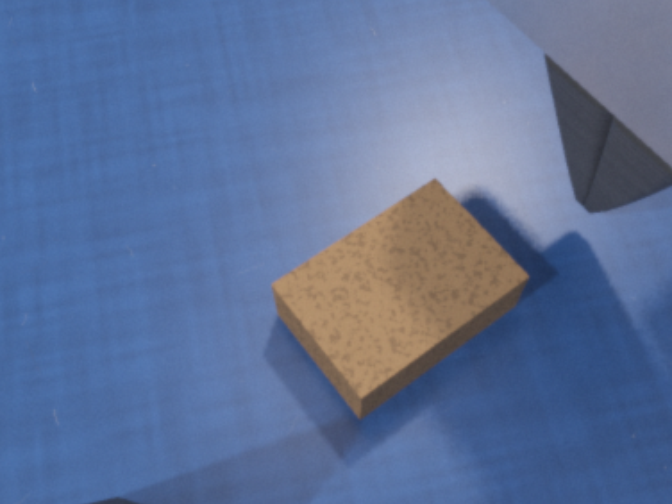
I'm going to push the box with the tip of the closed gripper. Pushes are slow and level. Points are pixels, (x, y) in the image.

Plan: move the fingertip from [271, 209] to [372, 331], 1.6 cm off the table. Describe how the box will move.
It slides, and turns counterclockwise by about 40° (seen from above).
